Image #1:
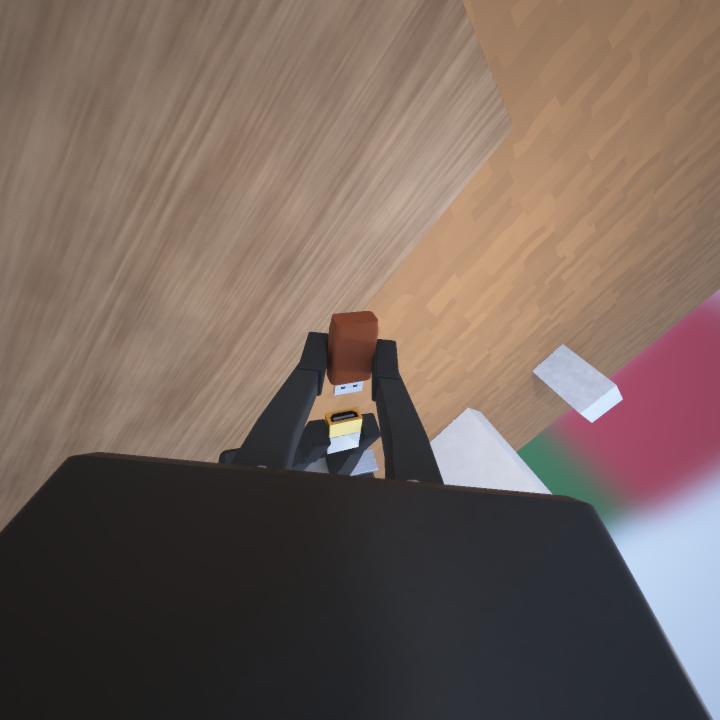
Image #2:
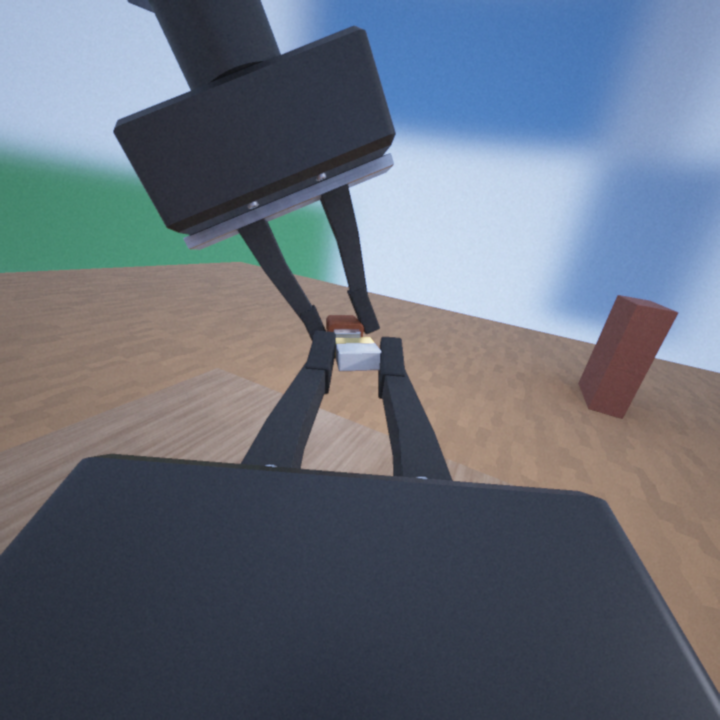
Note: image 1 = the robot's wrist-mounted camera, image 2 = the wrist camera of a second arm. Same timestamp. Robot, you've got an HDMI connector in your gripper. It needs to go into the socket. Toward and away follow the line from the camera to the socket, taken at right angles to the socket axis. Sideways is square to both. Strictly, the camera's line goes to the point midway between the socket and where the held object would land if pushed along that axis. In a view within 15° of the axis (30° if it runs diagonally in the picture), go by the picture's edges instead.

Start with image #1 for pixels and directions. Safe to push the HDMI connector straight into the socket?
Yes. It's lined up and straight, so push it straight in.
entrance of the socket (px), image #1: (343, 415)
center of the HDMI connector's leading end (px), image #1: (346, 390)
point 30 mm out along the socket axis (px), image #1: (348, 371)
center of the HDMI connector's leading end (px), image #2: (348, 337)
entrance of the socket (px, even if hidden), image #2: (352, 346)
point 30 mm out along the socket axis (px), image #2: (345, 332)
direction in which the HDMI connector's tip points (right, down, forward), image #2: [0.15, 0.31, -0.94]
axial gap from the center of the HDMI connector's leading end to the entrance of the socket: 0.0184 m
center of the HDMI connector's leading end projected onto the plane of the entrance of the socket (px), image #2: (352, 346)
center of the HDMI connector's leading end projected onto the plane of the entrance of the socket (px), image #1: (344, 416)
